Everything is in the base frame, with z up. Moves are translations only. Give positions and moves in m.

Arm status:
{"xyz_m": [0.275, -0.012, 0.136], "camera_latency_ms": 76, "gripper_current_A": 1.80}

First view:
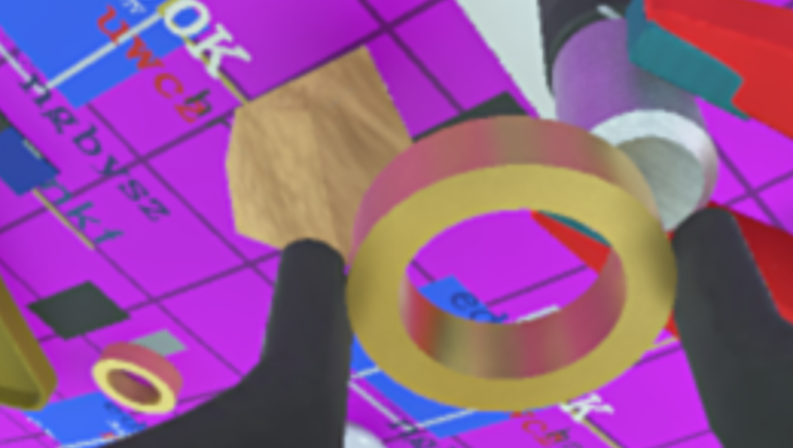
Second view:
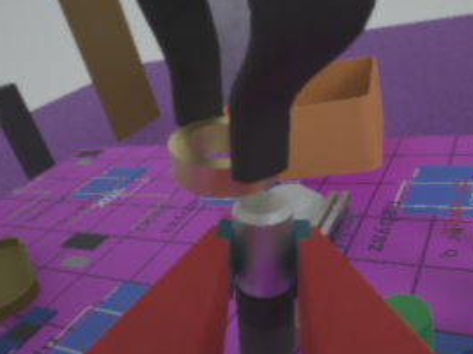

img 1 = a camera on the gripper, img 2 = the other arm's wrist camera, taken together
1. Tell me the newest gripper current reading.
1.80 A
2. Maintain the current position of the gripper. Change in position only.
[0.000, 0.000, 0.000]
